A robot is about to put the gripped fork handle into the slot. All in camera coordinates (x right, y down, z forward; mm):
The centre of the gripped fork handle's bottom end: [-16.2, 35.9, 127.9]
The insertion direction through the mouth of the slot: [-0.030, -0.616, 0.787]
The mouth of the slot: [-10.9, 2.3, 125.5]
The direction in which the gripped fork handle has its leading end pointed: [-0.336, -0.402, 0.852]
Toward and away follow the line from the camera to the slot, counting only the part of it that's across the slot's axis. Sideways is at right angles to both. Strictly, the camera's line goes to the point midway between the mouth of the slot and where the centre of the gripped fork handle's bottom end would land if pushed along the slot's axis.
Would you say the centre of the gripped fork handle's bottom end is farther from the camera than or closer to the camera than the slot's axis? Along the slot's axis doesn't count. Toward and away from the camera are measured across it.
farther
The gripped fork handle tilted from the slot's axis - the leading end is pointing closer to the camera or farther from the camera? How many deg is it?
farther, 15°
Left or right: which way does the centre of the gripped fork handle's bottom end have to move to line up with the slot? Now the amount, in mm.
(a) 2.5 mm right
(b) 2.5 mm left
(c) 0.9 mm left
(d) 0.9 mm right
a
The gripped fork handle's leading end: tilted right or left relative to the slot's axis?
left
